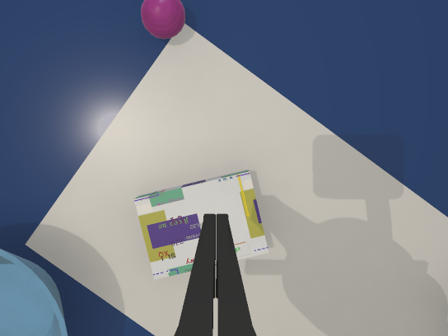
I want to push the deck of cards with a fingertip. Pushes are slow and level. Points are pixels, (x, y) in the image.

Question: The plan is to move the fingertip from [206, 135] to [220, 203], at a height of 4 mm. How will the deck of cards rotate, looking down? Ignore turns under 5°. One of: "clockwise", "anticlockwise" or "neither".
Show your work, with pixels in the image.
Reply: In the image, it goes mostly down.
The center of mass is at [202, 222].
The push's line passes right of the center of mass.
Pushing down, right of the center of mass, turns it clockwise.
Answer: clockwise
